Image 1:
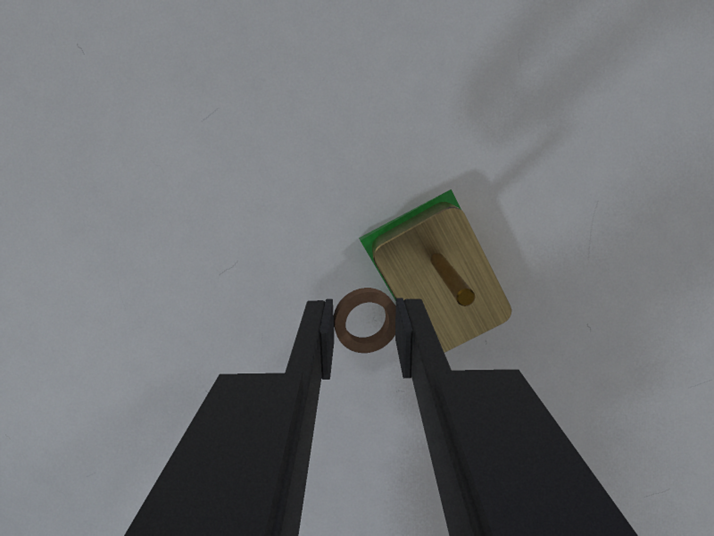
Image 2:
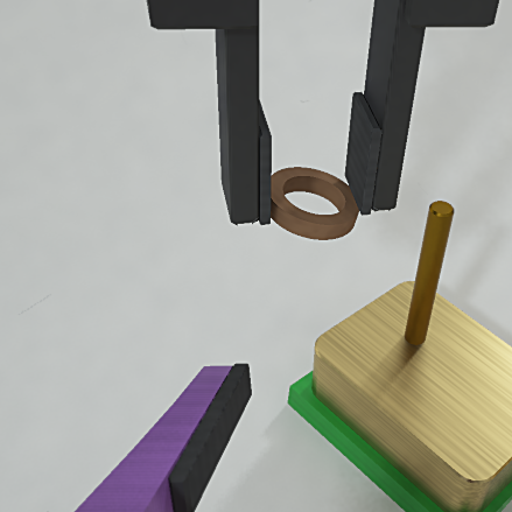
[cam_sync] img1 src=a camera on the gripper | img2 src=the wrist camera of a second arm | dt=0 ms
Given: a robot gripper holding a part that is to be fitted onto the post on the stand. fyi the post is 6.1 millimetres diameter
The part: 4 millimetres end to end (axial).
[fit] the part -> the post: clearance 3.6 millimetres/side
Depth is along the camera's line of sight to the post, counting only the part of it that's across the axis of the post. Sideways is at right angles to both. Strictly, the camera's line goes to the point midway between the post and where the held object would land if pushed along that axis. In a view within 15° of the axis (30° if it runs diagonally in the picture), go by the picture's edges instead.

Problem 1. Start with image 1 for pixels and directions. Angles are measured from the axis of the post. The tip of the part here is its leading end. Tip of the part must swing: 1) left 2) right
2

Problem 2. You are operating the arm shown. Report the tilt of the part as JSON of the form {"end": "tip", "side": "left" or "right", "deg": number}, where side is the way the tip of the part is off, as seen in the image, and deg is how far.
{"end": "tip", "side": "left", "deg": 11}

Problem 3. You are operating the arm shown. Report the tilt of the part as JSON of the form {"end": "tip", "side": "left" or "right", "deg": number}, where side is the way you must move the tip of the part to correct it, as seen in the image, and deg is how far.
{"end": "tip", "side": "right", "deg": 11}

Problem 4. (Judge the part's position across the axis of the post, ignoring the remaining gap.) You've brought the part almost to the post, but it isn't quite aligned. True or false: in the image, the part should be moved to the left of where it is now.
False
